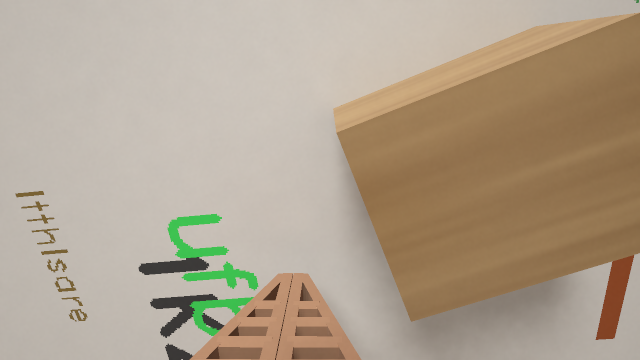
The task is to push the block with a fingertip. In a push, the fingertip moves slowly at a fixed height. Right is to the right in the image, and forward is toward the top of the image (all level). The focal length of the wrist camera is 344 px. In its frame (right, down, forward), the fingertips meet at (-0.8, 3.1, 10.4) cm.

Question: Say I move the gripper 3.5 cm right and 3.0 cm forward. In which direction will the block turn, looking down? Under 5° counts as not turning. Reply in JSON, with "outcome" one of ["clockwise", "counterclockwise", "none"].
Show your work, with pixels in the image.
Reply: The push goes from (293, 283) to (420, 193).
In the image, it goes mostly right.
The center of mass is at (475, 168). Projected to the push's height, it's at (467, 162).
The push's line passes through the center of mass.
Pushing right, through the center of mass, slides it with almost no turn.
Answer: {"outcome": "none"}

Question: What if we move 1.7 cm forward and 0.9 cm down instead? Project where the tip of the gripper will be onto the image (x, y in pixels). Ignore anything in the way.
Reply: (294, 220)
